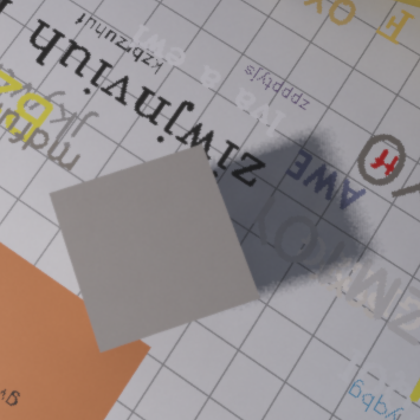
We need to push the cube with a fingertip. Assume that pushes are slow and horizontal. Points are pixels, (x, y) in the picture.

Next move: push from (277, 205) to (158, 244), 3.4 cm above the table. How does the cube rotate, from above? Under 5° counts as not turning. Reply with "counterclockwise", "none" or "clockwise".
none

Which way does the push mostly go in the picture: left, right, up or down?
left
